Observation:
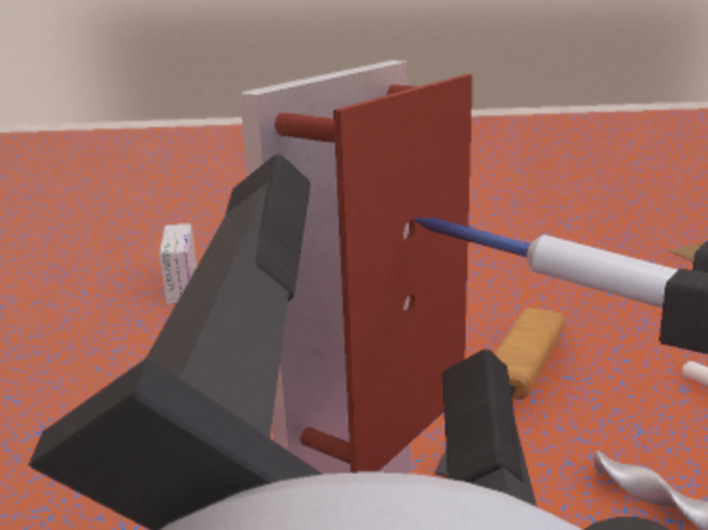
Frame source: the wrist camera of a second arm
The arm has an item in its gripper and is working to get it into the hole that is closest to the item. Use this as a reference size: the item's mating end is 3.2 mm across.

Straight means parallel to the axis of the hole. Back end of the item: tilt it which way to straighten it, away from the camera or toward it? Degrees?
Toward the camera, 7°
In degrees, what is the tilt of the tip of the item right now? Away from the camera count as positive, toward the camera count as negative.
-7°
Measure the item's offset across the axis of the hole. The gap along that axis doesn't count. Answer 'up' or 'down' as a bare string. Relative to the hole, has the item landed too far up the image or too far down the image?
up
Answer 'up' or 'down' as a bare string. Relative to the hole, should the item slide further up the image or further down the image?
down
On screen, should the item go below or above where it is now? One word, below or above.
below
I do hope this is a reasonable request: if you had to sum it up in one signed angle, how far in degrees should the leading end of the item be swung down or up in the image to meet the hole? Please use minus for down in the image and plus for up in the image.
-4°
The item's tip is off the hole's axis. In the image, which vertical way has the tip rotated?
Up
